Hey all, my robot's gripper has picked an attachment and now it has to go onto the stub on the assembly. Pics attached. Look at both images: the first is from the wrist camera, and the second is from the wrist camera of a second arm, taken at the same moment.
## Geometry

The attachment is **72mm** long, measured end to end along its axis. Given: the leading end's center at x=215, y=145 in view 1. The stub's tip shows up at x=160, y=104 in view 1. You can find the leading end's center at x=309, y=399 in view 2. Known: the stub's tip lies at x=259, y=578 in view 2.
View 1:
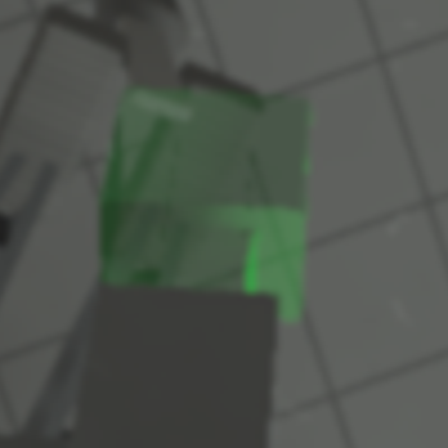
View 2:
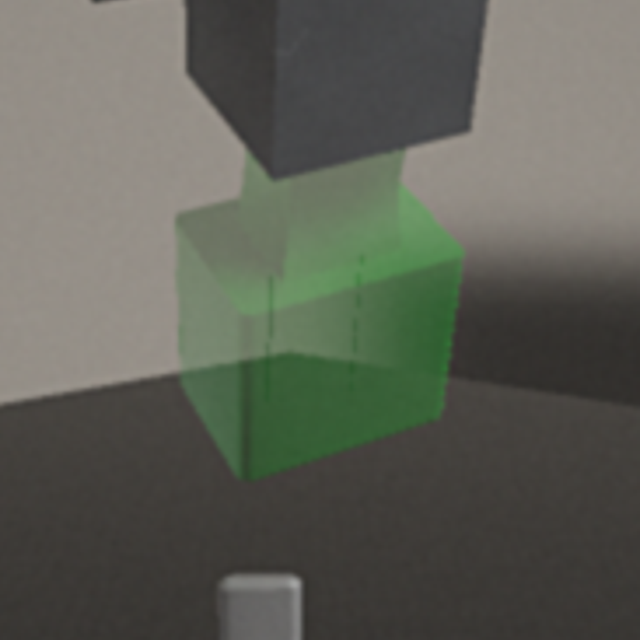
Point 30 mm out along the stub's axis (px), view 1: x=178, y=174
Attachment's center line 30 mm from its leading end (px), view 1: x=189, y=355
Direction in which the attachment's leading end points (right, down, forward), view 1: [0.08, -0.59, 0.81]
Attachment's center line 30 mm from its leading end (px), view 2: x=325, y=97
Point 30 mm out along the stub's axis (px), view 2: x=254, y=243
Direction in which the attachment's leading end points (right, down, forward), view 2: [-0.04, 0.77, 0.64]
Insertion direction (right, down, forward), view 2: [0.01, 0.97, 0.24]
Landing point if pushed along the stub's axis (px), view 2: x=310, y=570
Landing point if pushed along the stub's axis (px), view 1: x=202, y=109
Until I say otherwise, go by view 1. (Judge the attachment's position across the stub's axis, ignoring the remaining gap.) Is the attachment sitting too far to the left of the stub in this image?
No
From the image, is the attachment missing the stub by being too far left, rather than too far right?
No
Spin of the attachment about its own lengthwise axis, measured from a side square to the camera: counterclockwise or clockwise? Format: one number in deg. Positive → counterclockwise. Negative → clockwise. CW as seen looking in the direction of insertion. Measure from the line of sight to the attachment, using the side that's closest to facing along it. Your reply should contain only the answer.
5
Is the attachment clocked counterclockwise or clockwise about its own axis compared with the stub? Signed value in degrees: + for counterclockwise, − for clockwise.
24
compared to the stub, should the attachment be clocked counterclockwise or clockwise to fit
clockwise
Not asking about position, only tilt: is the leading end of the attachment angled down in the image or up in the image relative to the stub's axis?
Up
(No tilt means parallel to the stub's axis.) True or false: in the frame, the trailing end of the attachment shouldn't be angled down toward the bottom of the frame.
True
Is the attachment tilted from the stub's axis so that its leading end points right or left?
Right
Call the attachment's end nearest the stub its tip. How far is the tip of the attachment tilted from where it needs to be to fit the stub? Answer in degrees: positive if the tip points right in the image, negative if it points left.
+9°
